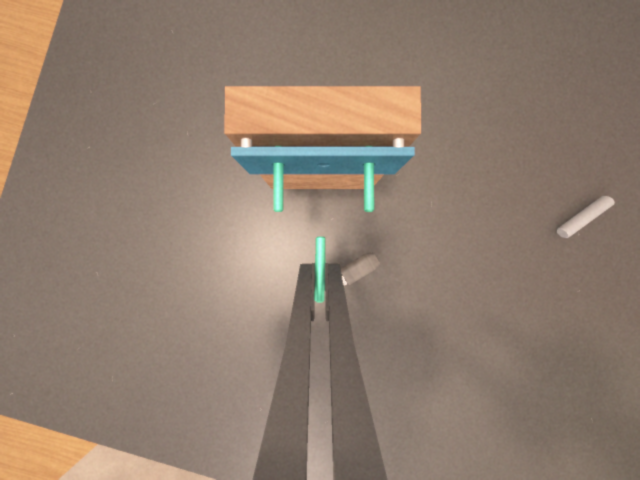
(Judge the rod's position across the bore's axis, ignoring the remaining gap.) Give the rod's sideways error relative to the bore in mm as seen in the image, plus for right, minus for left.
-1.5 mm
